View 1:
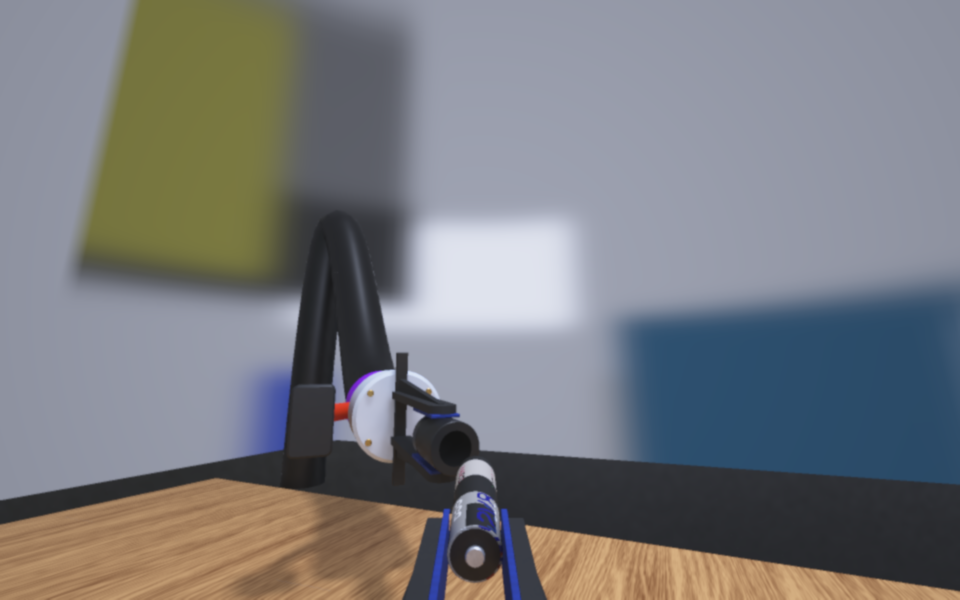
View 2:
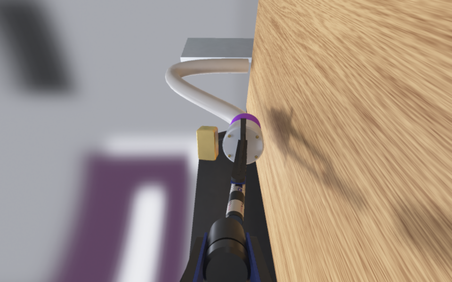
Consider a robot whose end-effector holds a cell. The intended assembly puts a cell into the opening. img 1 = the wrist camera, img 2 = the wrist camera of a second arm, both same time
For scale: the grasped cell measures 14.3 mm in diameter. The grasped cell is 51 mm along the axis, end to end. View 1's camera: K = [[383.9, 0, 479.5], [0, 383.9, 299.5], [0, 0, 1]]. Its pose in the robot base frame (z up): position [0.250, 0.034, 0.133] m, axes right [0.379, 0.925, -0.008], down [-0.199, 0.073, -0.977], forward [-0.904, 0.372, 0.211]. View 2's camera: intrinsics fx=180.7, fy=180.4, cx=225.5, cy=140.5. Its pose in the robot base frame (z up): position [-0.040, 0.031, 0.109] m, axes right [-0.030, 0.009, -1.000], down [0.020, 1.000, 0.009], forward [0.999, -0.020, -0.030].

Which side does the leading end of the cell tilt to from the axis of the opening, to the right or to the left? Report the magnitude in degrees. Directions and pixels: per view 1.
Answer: Right, 22°
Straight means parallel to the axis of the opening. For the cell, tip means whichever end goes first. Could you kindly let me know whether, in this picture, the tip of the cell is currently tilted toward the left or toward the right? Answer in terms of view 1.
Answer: The tip is tilted toward the right.
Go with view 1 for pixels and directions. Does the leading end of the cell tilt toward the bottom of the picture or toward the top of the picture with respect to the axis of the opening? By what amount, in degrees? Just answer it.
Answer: Up, 7°
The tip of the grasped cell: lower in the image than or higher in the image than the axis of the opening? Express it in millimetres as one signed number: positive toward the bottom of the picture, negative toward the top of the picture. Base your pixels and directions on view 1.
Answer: 5.7
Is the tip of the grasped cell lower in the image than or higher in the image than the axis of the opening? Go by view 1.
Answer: Lower
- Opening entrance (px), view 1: (455, 448)
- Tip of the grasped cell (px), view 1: (475, 474)
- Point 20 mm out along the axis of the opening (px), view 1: (472, 458)
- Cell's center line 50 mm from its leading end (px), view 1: (475, 555)
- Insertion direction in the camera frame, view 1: [-0.38, 0.16, 0.91]
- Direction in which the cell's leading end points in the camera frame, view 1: [-0.01, 0.05, 1.00]
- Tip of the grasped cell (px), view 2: (234, 221)
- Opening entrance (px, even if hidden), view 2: (226, 234)
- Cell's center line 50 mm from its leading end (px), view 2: (238, 185)
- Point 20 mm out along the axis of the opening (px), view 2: (226, 221)
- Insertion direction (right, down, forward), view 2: [-0.01, -0.02, -1.00]
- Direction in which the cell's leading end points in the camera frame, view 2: [-0.13, 0.35, -0.93]
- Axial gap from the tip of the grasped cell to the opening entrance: 21.7 mm
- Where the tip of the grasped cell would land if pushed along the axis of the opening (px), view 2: (235, 235)
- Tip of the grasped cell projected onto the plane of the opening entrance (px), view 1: (457, 462)
